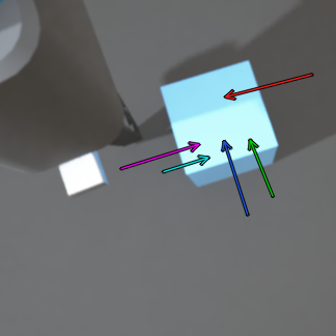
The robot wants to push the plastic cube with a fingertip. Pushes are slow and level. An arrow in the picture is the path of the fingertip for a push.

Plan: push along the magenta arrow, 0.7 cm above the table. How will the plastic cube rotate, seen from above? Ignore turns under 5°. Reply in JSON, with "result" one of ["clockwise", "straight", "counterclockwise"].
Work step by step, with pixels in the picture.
The push goes from (121, 168) to (198, 144).
In the picture, it goes mostly right.
The center of mass is at (221, 128). Projected to the push's height, it's at (223, 136).
The push's line passes through the center of mass.
Pushing right, through the center of mass, slides it with almost no turn.
Answer: {"result": "straight"}
